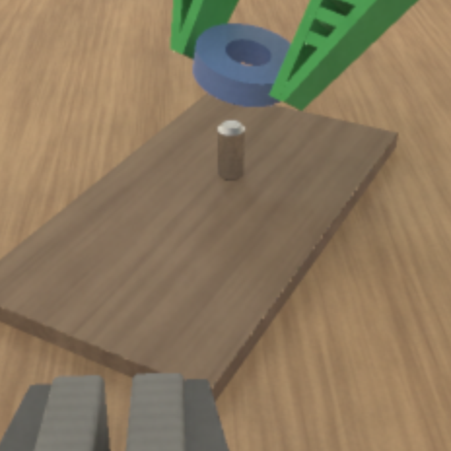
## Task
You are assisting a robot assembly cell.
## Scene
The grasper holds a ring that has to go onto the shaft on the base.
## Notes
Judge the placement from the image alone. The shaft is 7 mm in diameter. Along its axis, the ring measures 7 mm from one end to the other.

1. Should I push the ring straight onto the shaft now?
Not yet. Swing the ring's upper end 10 degrees to the left and 10 degrees further from the camera, pivoting on its lower end. Shift the ring 2.8 mm to the left and 3.9 mm nearer to the camera. Then push it straight on.
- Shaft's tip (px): (231, 124)
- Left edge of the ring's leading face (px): (192, 68)
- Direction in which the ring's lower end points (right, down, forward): [-0.14, 0.67, 0.73]
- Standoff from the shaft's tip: 11.3 mm
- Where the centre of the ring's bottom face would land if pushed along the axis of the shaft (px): (242, 117)
